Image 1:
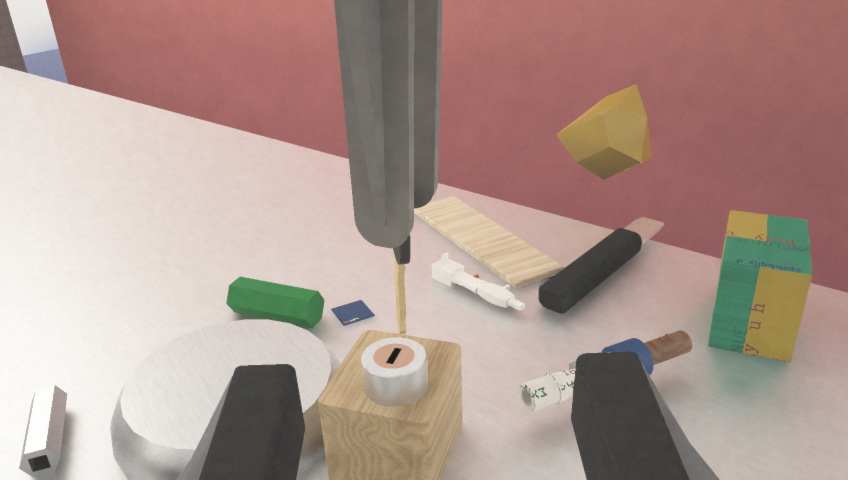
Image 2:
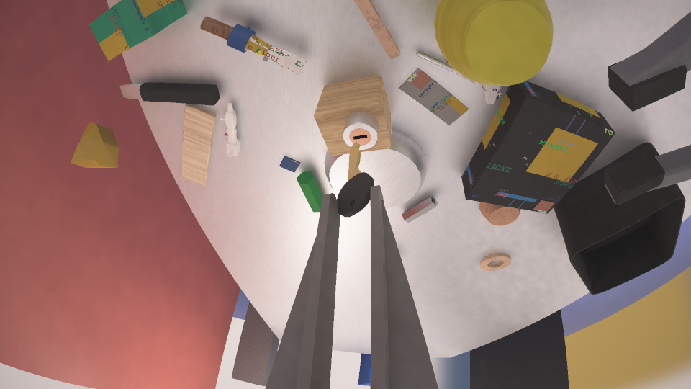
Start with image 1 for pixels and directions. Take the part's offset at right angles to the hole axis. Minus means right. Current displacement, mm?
-3 mm
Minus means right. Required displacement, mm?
3 mm
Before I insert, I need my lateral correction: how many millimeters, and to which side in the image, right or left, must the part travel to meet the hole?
3 mm, left
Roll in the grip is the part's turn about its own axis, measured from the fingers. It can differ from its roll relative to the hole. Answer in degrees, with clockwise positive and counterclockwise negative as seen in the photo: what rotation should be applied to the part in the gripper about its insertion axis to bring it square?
+29°
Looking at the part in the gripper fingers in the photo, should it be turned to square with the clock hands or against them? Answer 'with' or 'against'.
with
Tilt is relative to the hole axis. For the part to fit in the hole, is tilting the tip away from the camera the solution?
No
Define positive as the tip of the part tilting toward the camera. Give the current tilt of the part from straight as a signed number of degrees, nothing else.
-6
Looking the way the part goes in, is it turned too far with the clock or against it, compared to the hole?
Against it
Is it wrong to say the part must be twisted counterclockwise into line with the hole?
Yes
